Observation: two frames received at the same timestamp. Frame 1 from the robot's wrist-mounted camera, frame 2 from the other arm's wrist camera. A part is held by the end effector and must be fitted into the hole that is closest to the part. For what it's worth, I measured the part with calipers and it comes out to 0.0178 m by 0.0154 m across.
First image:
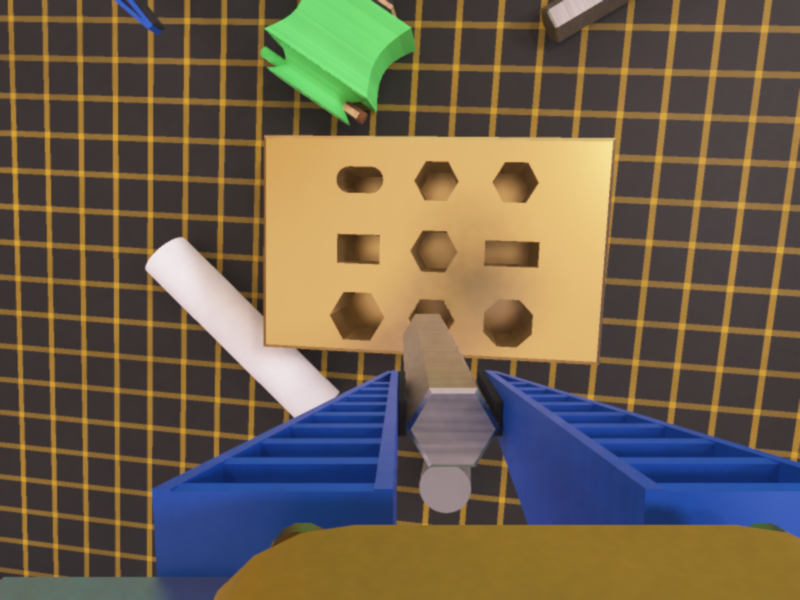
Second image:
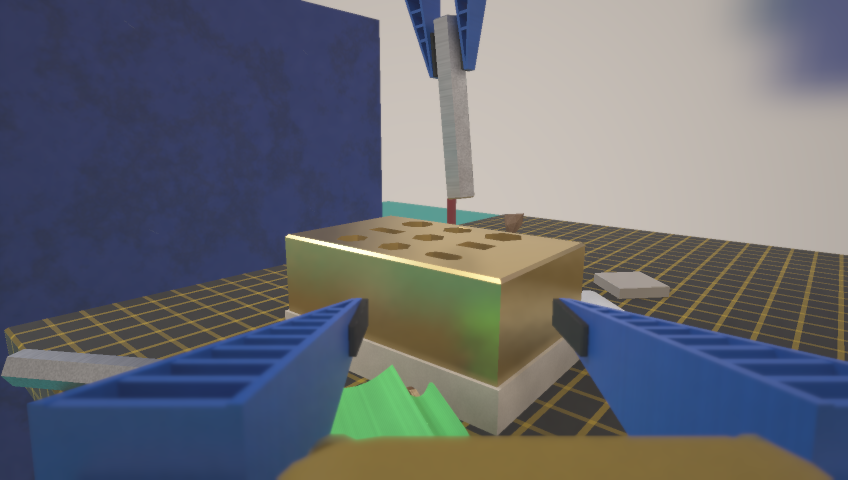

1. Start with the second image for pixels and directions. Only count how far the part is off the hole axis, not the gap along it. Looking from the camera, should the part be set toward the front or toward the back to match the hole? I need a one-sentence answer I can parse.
It should be set toward the front.
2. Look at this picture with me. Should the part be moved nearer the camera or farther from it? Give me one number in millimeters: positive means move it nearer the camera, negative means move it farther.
+2.2 mm
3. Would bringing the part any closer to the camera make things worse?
No
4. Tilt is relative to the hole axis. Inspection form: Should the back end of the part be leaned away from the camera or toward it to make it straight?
The back end should be leaned 4° toward the camera.
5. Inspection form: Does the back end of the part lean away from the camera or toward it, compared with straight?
The back end leans 4° away from the camera.
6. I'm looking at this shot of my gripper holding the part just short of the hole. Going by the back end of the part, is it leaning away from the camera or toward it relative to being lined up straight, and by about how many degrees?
Away from the camera, 4°
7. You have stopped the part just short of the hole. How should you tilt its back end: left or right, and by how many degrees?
Right, 5°
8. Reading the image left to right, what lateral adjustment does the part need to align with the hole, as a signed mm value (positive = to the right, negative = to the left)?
-1.8 mm
